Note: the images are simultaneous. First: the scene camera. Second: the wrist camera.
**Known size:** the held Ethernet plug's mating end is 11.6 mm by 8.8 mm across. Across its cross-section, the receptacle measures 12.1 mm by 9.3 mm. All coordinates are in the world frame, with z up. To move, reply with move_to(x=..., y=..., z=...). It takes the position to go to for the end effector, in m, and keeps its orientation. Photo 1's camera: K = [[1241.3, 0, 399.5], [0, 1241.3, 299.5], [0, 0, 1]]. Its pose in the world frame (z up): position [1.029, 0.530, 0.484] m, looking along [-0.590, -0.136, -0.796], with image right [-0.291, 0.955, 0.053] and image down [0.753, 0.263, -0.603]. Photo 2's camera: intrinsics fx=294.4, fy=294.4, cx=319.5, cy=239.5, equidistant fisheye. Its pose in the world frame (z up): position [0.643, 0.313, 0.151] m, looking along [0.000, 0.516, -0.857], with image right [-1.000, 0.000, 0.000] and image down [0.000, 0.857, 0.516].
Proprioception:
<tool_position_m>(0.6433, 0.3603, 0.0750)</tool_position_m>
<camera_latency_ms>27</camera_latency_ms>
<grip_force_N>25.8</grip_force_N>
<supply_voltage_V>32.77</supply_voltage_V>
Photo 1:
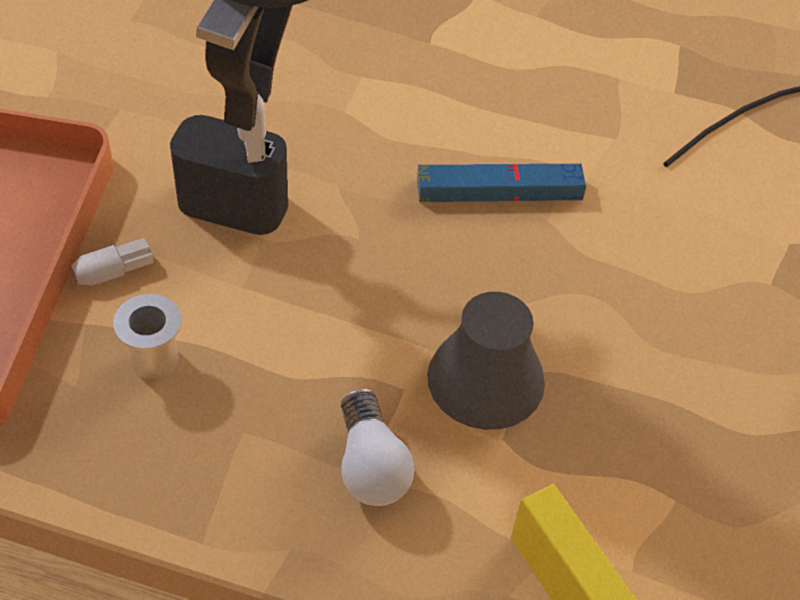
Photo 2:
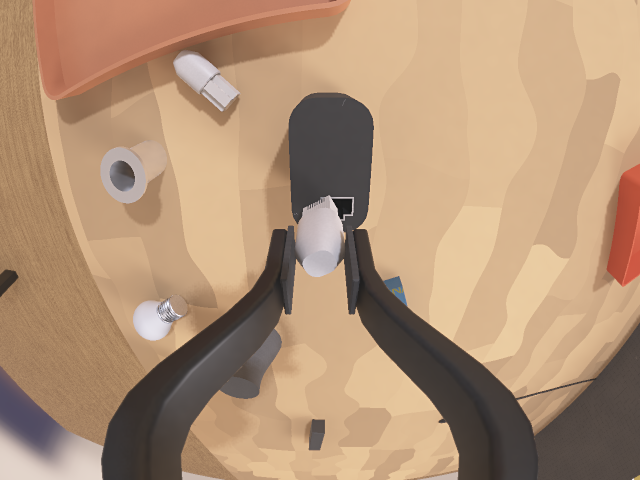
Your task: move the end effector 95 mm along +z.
move_to(x=0.6433, y=0.3603, z=0.1700)

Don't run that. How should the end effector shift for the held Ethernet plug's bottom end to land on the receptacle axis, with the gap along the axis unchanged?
move_to(x=0.6365, y=0.3611, z=0.0750)

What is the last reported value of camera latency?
27 ms
